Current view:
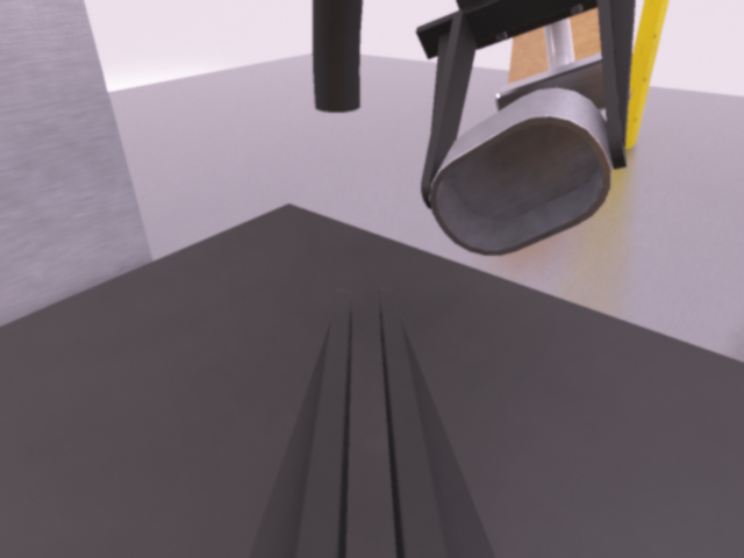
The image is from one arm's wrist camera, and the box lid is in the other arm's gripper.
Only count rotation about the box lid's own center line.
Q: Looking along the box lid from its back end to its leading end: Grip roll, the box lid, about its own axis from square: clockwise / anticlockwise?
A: clockwise
